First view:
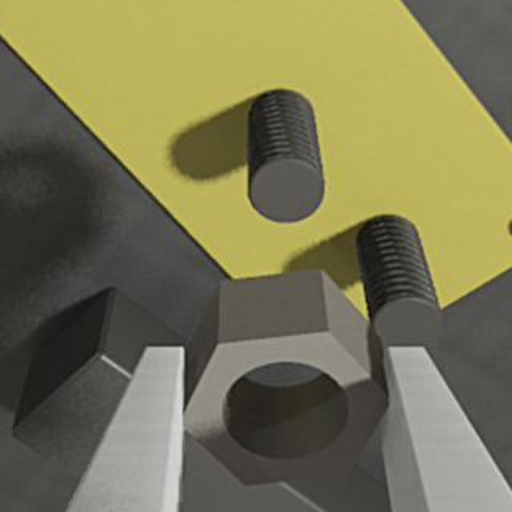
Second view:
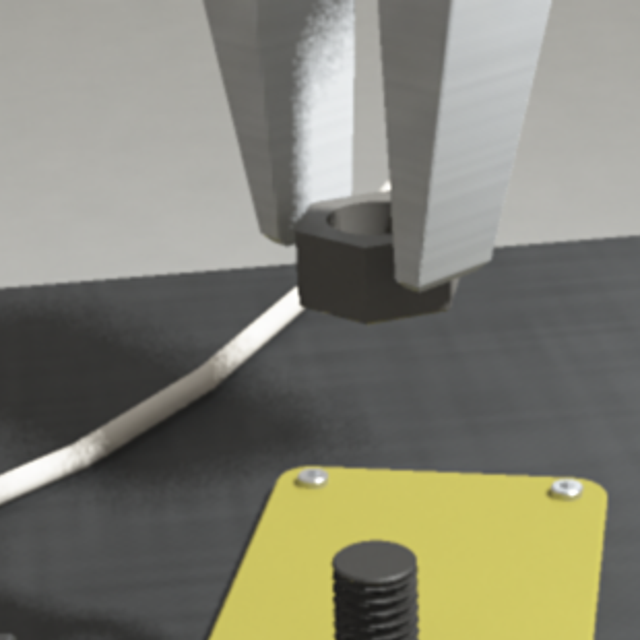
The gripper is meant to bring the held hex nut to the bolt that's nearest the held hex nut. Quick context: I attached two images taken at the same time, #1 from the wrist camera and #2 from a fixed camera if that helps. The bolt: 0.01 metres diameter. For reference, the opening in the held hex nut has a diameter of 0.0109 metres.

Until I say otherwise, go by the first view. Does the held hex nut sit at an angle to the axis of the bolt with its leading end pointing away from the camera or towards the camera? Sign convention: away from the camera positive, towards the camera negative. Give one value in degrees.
0
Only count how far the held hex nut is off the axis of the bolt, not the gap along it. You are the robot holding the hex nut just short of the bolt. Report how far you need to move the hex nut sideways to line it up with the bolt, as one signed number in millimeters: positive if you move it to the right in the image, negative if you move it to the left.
+1.6 mm
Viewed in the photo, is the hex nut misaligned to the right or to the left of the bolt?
Left
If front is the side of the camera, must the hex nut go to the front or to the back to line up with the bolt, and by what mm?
To the back, 3.5 mm.
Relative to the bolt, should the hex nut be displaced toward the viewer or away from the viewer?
Away from the viewer
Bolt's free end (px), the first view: [286, 192]
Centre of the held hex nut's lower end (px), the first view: [281, 341]
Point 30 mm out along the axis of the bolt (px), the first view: [300, 368]
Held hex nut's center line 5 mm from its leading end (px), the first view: [283, 381]
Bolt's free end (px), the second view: [374, 559]
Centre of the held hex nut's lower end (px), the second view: [379, 293]
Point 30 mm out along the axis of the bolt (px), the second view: [368, 309]
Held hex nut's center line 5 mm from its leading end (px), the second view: [378, 249]
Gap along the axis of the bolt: 30.3 mm
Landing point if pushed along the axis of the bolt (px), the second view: [385, 543]
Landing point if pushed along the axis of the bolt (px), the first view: [272, 168]
